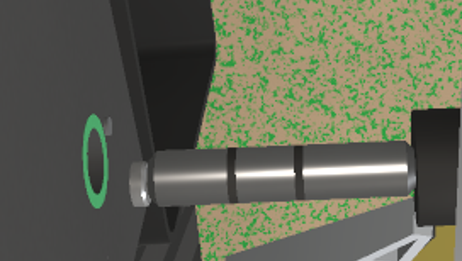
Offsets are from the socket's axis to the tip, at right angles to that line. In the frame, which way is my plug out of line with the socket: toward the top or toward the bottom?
bottom

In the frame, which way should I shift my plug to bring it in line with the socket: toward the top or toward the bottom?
top

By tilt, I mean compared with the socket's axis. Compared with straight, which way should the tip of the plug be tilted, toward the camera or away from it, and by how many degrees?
Away from the camera, 2°

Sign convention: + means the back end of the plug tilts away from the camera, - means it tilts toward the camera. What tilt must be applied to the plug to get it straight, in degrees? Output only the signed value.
-2

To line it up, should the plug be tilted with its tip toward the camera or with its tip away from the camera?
Tilt it 2° with its tip away from the camera.

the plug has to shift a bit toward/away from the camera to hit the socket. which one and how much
toward, 17.3 mm
